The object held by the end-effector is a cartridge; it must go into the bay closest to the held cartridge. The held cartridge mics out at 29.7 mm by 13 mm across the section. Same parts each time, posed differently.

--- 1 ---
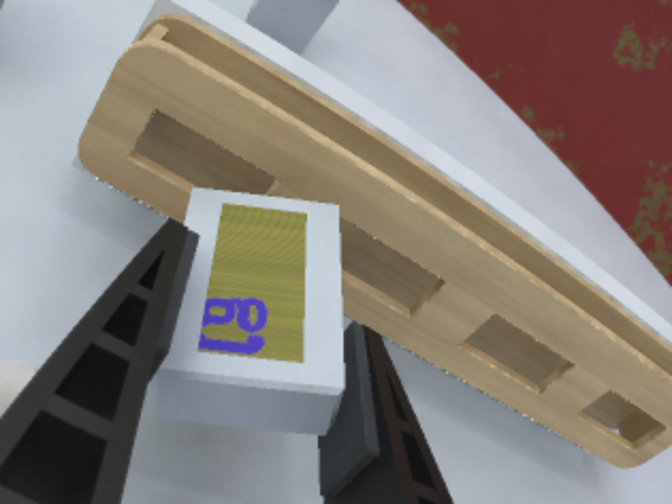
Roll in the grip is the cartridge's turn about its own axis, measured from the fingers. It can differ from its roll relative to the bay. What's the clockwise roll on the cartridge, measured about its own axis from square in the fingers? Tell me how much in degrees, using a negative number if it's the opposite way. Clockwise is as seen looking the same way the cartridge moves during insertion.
-24
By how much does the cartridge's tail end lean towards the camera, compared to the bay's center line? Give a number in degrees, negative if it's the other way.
-2
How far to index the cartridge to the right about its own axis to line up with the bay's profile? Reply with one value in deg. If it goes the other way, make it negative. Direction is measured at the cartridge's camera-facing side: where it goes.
+24
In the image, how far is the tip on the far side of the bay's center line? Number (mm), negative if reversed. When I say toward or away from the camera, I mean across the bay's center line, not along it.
+1.7
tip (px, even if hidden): (262, 218)
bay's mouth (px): (202, 168)
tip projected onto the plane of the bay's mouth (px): (268, 197)

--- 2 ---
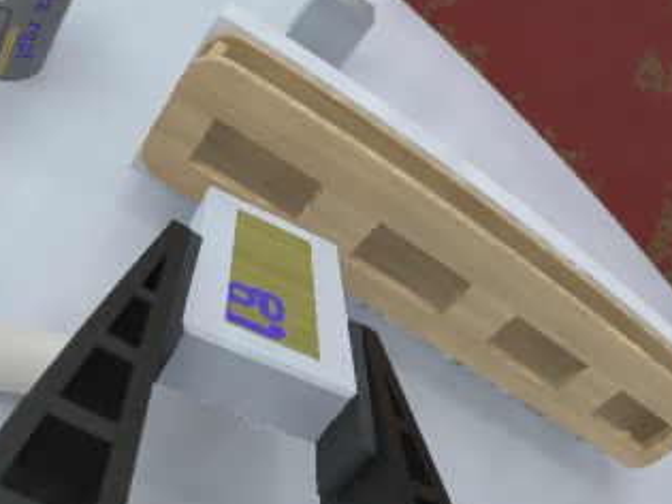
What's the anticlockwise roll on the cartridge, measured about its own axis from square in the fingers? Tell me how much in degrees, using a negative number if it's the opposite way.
+4
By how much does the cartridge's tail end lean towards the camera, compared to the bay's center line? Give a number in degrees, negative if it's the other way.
+8
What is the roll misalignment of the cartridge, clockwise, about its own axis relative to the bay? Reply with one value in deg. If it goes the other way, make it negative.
-4
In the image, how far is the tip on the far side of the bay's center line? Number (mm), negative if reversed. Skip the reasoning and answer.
+1.0
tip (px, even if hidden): (260, 238)
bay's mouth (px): (256, 174)
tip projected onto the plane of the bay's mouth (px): (277, 185)

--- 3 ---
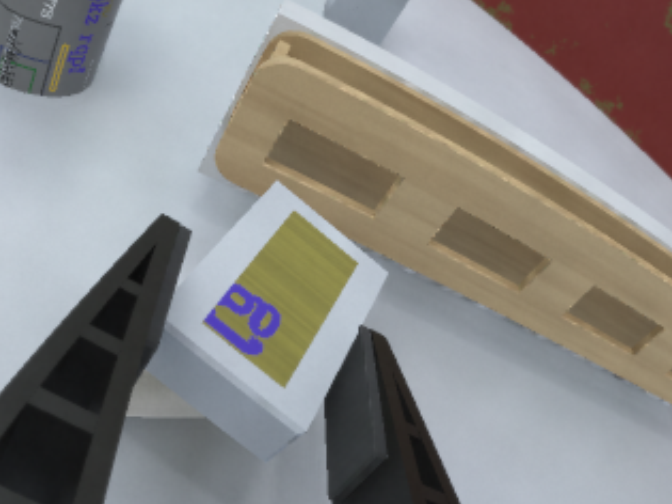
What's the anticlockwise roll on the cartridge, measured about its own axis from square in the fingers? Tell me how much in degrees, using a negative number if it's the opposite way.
0
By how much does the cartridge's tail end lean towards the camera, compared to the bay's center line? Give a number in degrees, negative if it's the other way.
+5
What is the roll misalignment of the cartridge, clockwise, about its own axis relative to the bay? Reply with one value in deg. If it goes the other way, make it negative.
+6
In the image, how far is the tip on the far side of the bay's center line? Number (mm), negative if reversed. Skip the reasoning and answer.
+2.0
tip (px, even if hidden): (317, 243)
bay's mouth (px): (333, 170)
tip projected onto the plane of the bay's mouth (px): (328, 177)

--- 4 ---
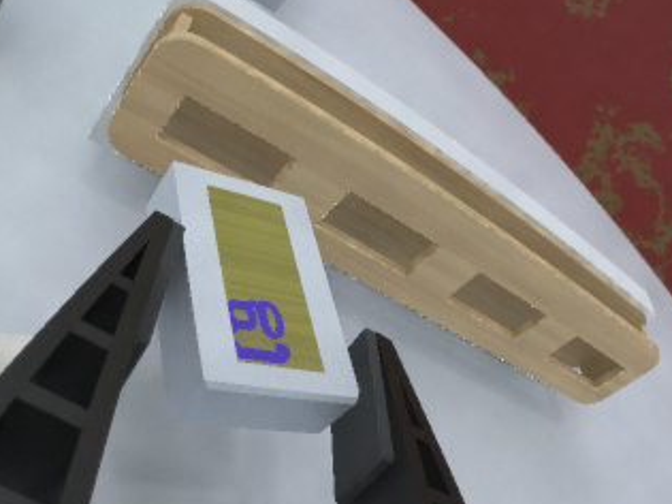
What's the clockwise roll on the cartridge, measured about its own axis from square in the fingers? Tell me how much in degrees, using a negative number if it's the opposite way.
0
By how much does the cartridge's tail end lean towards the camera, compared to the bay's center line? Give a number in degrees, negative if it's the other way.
-6
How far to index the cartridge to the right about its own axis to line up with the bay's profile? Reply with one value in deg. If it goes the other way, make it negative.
+3
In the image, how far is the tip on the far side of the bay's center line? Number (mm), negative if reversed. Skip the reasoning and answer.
-5.1
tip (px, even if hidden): (225, 198)
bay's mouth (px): (226, 149)
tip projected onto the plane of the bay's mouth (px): (236, 132)

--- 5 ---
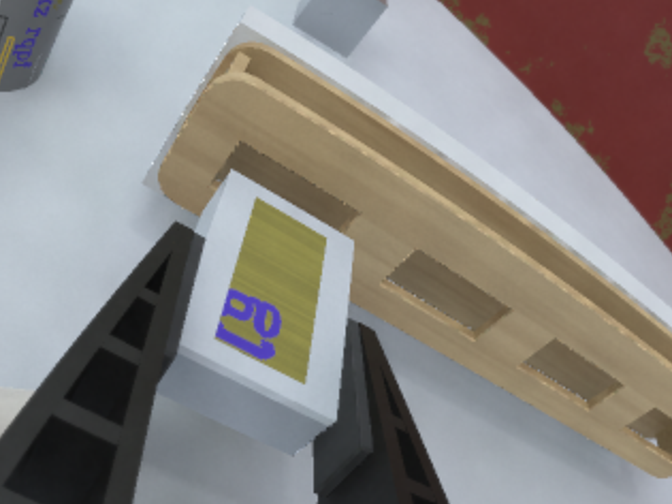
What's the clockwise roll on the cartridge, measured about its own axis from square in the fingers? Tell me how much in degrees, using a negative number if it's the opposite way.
0
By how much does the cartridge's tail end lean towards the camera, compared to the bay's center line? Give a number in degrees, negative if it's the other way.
0
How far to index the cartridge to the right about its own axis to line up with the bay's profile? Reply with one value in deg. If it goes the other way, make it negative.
0
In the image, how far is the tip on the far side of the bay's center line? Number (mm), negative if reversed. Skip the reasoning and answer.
0.0
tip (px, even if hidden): (278, 223)
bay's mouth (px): (284, 199)
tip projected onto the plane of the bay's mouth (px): (284, 199)

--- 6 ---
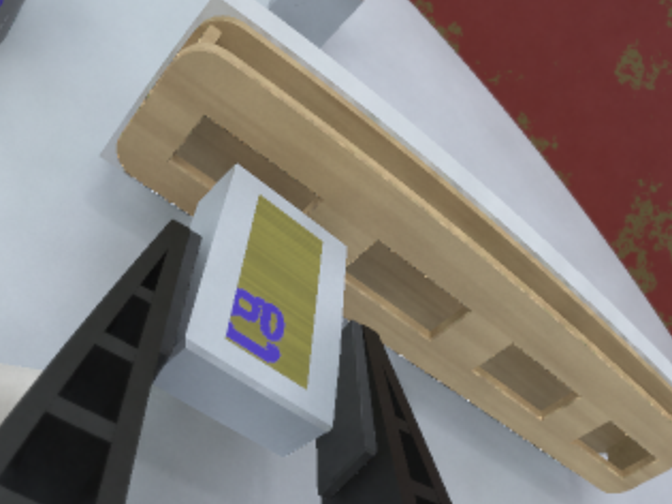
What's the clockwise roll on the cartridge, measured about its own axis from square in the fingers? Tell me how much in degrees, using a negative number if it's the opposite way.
+9
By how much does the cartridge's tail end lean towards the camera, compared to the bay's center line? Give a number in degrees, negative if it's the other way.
-1
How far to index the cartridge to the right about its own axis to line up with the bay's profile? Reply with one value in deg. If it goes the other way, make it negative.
-3
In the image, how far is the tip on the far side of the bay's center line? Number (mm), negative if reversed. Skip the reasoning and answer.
+4.3
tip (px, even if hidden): (274, 221)
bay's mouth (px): (245, 179)
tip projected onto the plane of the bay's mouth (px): (277, 205)

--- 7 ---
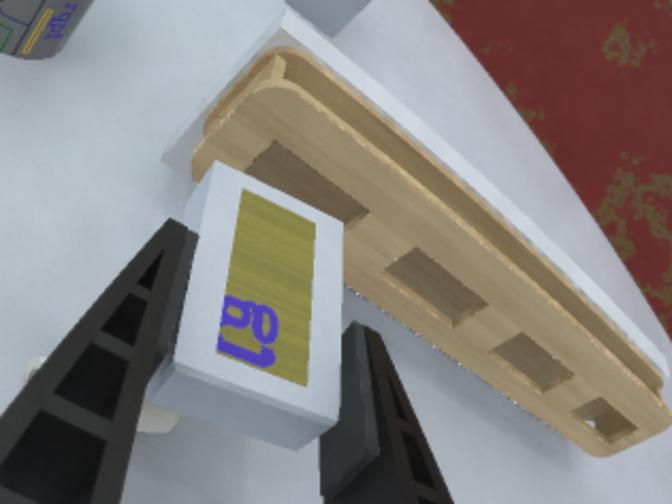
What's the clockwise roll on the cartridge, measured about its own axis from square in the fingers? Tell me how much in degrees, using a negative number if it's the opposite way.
0
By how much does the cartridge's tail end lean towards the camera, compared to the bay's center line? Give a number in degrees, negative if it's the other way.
-3
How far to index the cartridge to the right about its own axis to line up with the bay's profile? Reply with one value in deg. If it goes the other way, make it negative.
+8
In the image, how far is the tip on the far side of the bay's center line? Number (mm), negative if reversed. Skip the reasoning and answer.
-12.0
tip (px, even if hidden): (265, 208)
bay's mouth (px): (305, 194)
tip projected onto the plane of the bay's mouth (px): (277, 148)

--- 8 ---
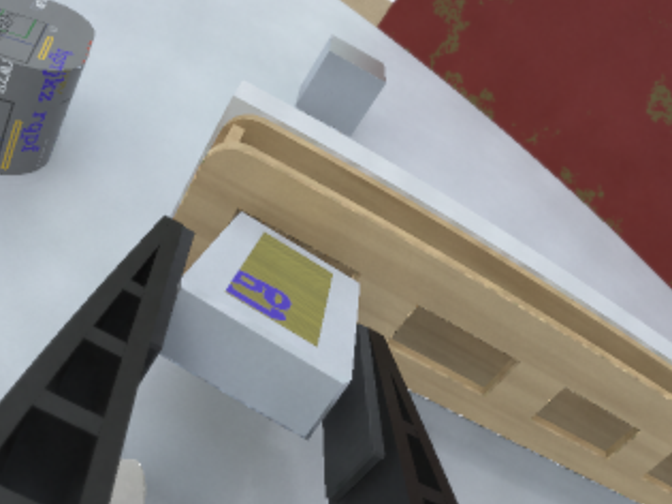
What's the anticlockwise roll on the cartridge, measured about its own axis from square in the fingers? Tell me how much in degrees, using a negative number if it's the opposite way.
+2
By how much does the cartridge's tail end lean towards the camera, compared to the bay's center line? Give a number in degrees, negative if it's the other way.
+16
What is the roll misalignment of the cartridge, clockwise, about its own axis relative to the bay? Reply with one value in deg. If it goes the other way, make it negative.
0
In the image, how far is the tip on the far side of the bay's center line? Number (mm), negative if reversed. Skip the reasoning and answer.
-2.1
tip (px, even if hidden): (286, 270)
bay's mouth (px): (285, 264)
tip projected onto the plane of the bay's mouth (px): (289, 257)
